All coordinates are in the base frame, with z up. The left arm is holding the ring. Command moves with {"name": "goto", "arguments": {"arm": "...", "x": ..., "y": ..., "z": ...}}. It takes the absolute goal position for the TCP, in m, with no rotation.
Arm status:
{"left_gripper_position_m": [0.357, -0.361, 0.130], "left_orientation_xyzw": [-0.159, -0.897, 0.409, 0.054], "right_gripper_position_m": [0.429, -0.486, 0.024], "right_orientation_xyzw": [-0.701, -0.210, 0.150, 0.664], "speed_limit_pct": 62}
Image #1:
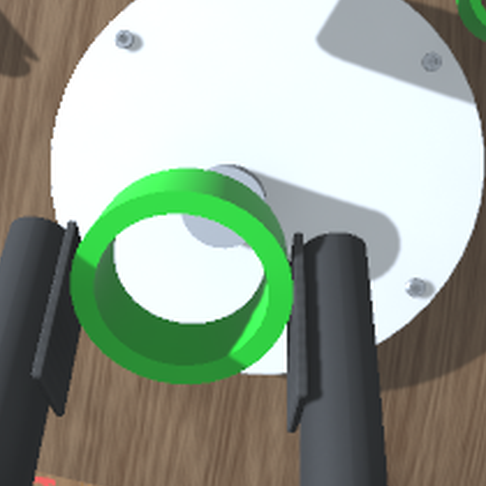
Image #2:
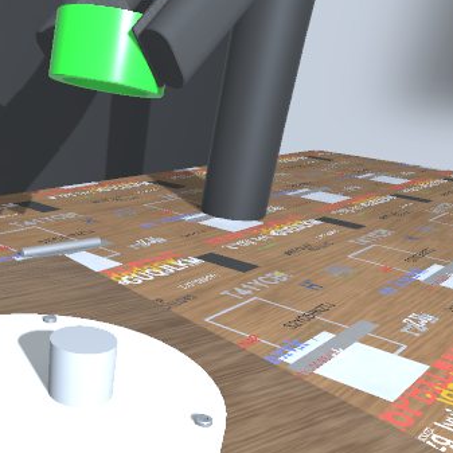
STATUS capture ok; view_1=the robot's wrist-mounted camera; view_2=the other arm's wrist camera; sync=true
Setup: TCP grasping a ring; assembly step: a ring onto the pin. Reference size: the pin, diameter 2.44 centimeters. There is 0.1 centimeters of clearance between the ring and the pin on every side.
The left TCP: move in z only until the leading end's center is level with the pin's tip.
{"name": "goto", "arguments": {"arm": "left", "x": 0.357, "y": -0.361, "z": 0.049}}
